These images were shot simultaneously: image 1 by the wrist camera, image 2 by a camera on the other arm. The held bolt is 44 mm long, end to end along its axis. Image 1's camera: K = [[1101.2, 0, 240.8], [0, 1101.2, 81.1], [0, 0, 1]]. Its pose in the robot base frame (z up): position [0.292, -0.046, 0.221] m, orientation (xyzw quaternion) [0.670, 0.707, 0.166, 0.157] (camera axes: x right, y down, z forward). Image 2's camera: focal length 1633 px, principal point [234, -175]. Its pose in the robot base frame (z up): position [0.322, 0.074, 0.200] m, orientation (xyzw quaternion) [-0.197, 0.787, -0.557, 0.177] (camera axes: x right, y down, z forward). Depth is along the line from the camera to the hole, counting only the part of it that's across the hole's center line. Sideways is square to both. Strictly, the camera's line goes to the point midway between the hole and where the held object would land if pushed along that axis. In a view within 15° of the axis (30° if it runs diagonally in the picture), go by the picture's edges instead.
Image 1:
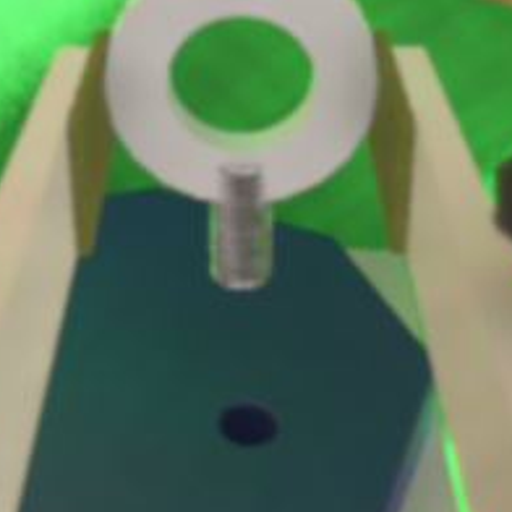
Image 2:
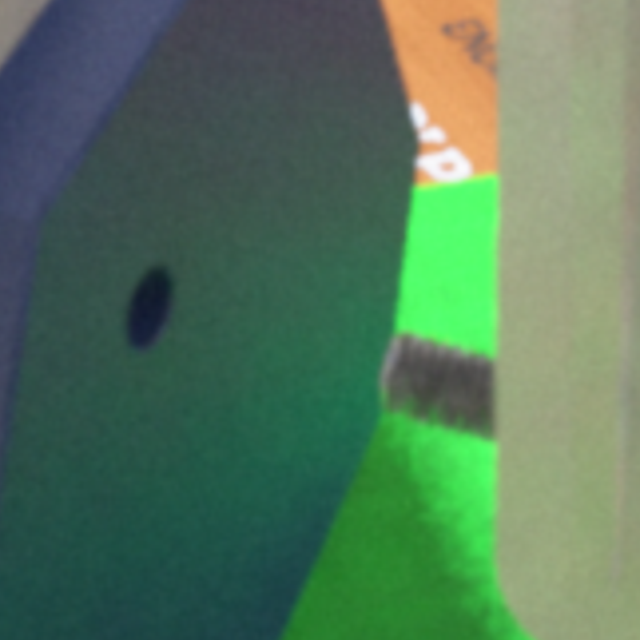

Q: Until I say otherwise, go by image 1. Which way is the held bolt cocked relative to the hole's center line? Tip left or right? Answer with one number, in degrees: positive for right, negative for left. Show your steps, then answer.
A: Tip at [241, 271]
30 mm back along its center line: [241, 62]
If it were straight, that would be at [254, 65]
The difference has a component of 13.8 px left
At about 8.39 px/mm, that's 13.8 / 8.39 = 1.6 mm
Its rear end leans asin(1.6 / 30) = 3° that way, so its tip points right
Answer: 3

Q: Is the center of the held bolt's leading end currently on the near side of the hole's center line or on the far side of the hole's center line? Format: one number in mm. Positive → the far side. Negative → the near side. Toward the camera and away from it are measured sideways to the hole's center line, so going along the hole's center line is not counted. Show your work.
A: Image 1: tip at [241, 271], hole at [248, 423]
Image 2: tip at [395, 370], hole at [151, 308]
Let g be the gap along the axis, d the offset away from image 1's camera, and s the offset to the right in image 1
s ≈ -2.4 mm
In image 1 it looks 18.8 mm out along the axis: 0.72 g + 0.69 d + 0.01 s = 18.8
In image 2 it looks -1.3 mm across the axis (down is positive): 0.79 d + 0.61 s = -1.3
Solving: g = 25.9 mm, d = 0.2 mm
Answer: 0.2
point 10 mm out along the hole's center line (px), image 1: [252, 367]
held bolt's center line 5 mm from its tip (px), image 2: [446, 385]
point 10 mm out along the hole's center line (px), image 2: [237, 335]
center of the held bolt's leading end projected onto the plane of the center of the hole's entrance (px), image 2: [164, 299]
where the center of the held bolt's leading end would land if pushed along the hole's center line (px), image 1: [231, 420]
